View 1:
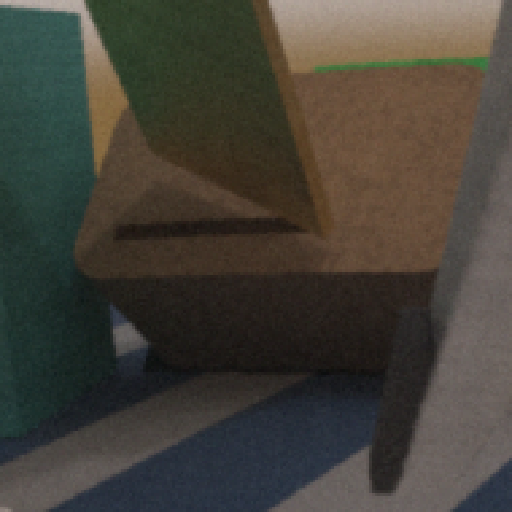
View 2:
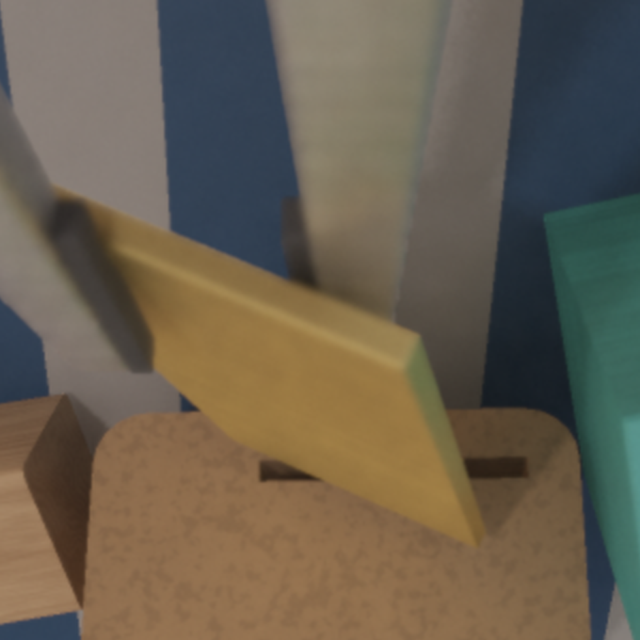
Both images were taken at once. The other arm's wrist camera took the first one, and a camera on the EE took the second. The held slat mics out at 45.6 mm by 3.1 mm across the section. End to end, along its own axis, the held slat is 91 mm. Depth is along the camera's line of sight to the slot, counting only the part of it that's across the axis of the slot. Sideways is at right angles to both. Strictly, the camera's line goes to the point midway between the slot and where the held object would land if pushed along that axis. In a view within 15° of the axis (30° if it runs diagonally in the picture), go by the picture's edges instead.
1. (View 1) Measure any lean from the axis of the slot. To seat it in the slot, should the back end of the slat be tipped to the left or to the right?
left

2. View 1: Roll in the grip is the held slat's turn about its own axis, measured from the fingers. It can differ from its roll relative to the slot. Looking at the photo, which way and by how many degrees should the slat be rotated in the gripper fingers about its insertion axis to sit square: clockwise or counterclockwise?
counterclockwise, 26°

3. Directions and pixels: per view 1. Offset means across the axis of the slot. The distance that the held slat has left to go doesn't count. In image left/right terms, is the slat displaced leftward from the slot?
No

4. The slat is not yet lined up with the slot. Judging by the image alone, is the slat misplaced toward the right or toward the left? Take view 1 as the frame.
Toward the right

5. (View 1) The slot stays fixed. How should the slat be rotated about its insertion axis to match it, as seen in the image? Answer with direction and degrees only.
counterclockwise 27 degrees

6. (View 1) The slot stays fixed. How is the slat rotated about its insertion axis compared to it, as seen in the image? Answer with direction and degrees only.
clockwise 27 degrees

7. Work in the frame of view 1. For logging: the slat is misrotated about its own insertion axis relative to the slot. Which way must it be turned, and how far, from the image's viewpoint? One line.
counterclockwise 27 degrees
